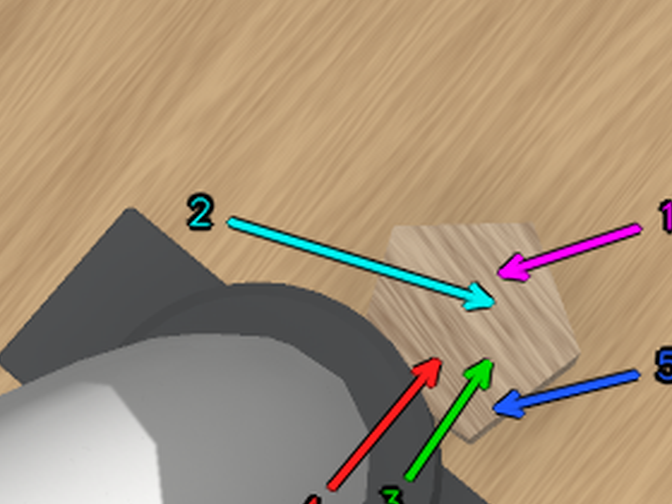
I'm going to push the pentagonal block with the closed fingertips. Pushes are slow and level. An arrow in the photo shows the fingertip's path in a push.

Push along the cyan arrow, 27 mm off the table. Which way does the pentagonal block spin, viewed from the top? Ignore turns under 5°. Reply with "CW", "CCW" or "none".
CW
